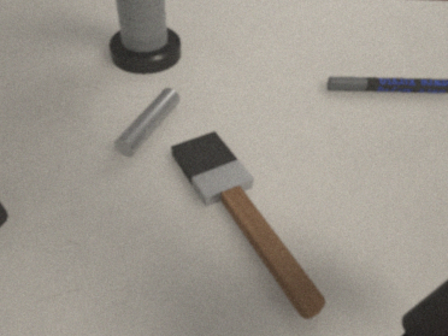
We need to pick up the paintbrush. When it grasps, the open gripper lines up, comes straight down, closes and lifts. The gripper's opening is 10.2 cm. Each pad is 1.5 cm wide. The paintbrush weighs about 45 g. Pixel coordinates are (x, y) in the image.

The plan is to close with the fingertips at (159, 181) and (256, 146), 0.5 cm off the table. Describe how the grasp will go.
It's held firmly, and lifts cleanly.
